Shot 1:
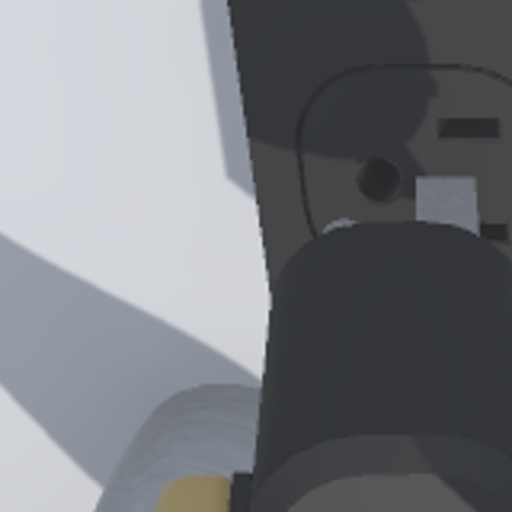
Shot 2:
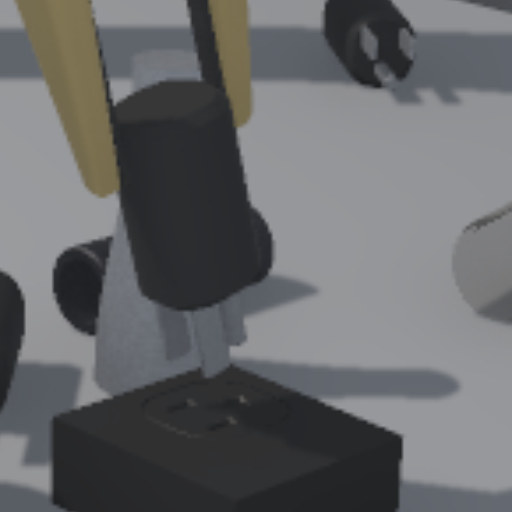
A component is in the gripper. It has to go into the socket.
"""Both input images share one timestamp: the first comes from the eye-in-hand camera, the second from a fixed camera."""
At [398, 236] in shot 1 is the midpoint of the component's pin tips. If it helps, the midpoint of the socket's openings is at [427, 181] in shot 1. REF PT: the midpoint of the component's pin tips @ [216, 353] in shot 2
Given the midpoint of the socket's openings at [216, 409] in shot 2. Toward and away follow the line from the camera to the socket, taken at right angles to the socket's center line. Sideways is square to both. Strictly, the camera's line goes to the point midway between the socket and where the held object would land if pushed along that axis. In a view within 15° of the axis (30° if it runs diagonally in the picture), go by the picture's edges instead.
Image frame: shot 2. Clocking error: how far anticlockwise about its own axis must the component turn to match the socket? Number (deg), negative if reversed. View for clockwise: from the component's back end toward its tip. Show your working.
Across its tip, its midline runs from [187, 370] to [244, 337]
Matched to the socket, that would run from [189, 371] to [242, 336]
So it's rolled about 5° clockwise
Answer: 5
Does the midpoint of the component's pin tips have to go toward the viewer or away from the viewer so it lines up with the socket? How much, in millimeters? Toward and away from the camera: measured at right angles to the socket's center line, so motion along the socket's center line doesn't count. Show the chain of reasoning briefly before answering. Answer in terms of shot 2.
Shot 2: tip at [216, 353], socket at [216, 409]
Shot 1: tip at [398, 236], socket at [427, 181]
Let g be the gap along the axis, d the offset away from shot 2's camera, and s the offset to the right in shot 2
s ≈ -0.5 mm
In shot 2 it looks 11.9 mm out along the axis: 0.92 g + 0.39 d = 11.9
In shot 1 it looks 6.6 mm out along the axis: 0.46 g + 0.87 d - 0.19 s = 6.6
Solving: g = 12.6 mm, d = 0.8 mm
Answer: toward, 0.8 mm
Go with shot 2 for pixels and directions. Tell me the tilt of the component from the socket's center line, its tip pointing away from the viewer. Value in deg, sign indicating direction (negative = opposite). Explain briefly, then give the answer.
If it were straight, the component would be seen about 68° from end-on
It's seen about 61° from end-on
Its back end leans 68 - 61 = 7° toward the viewer, so its tip points away from the viewer
Answer: 7
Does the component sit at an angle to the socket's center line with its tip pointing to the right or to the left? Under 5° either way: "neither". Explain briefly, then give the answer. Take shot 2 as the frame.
Tip at [216, 353]
50 mm back along its center line: [173, 144]
If it were straight, that would be at [225, 129]
The difference has a component of 51.6 px to the left
At about 4.87 px/mm, that's 51.6 / 4.87 = 10.6 mm
Its back end leans asin(10.6 / 50) = 12° that way, so its tip points to the right
Answer: right
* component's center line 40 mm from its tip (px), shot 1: [399, 437]
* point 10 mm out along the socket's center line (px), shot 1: [405, 218]
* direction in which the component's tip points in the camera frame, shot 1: [-0.01, -0.53, 0.85]
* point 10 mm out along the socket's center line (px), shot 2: [218, 366]
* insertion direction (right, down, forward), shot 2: [-0.07, 0.91, 0.41]
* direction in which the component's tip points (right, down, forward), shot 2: [0.14, 0.84, 0.53]
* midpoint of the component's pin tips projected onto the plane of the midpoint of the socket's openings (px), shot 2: [214, 407]
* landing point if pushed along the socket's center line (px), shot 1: [425, 189]
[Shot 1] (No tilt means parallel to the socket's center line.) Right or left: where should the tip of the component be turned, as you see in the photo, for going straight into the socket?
right
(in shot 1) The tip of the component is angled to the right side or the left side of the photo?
It is angled to the left side.
